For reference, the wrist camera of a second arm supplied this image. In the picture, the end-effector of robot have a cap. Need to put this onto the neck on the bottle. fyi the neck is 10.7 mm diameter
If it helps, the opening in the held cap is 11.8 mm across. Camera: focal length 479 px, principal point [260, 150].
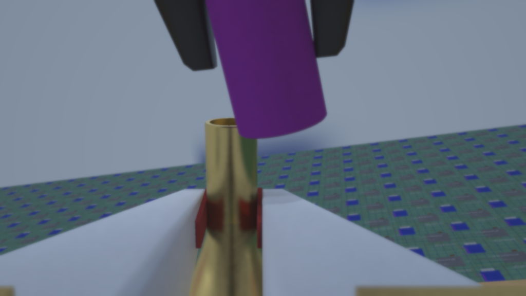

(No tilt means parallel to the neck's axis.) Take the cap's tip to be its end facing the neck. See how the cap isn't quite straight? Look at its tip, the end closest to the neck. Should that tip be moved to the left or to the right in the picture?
Left

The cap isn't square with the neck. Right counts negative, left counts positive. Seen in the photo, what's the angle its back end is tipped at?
13°

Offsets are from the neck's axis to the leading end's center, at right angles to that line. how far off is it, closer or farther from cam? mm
closer, 12.6 mm

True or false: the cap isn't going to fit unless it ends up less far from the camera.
False

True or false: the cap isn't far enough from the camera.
True

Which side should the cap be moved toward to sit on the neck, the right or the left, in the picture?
left

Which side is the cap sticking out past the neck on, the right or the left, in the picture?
right

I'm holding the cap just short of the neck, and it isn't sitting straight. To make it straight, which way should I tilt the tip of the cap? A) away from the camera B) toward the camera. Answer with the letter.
B

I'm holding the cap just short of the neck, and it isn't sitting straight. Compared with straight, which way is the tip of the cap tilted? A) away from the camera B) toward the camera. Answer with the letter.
A

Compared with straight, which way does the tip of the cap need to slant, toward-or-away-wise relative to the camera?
Toward the camera
